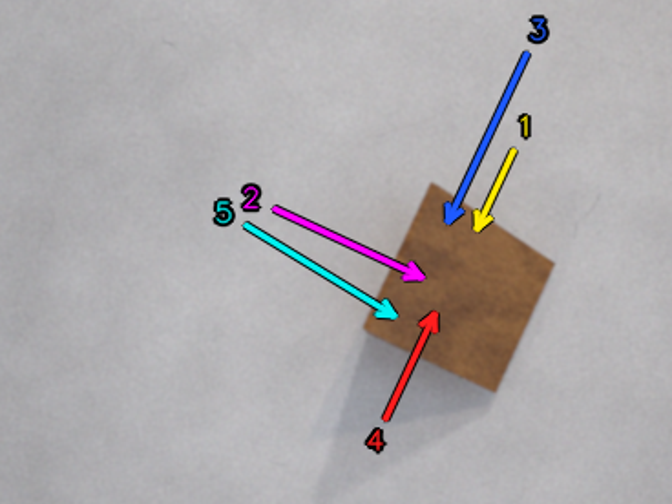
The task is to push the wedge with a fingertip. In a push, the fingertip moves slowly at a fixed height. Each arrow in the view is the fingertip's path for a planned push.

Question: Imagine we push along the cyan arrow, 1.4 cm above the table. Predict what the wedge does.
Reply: It slides, and turns counterclockwise by about 20° (seen from above).
